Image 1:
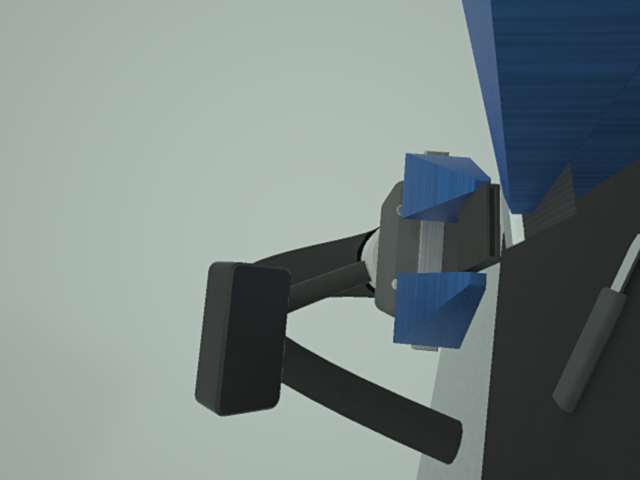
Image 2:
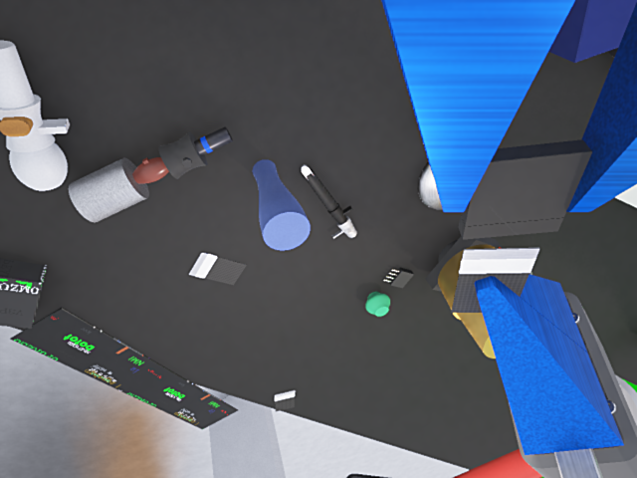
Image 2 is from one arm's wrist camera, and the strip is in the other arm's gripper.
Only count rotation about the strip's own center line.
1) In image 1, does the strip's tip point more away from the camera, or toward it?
Away

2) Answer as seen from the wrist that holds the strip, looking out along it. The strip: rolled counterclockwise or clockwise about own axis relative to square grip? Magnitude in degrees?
0°
